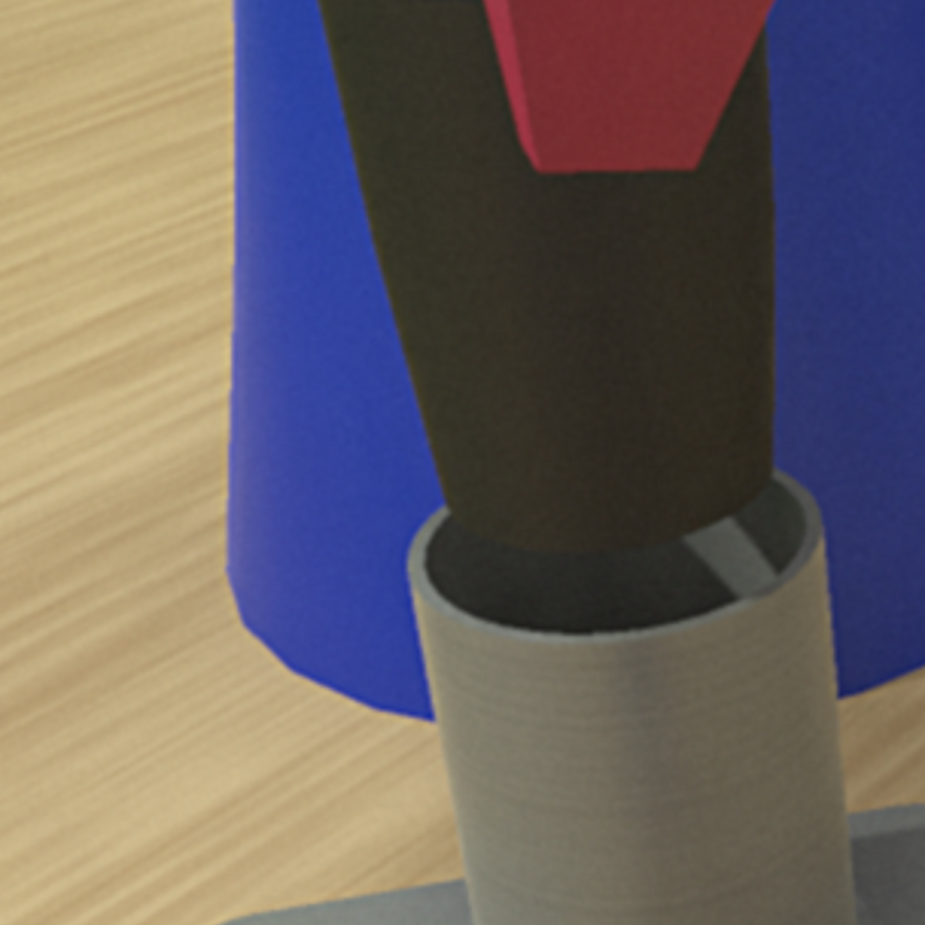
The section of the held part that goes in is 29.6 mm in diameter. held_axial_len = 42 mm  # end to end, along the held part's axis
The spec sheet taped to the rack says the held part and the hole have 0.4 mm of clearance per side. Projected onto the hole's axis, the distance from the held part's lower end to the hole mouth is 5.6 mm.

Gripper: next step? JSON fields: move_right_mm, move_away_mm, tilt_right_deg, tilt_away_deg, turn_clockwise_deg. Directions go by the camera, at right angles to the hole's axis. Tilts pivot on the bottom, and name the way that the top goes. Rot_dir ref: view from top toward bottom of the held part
{"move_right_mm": -0.1, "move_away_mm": -0.3, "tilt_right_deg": 0, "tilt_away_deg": 0, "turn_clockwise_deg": 0}
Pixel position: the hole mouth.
[616, 537]
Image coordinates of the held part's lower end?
[609, 472]
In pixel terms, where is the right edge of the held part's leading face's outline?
[773, 453]
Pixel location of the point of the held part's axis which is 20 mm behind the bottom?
[577, 233]
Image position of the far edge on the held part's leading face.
[600, 403]
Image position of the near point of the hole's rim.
[629, 632]
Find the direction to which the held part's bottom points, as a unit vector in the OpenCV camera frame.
[0.03, 0.85, 0.53]
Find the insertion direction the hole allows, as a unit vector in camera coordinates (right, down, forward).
[0.03, 0.85, 0.53]
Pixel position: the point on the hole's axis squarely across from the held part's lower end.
[608, 474]
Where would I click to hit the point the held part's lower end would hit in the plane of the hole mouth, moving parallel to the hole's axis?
[618, 535]
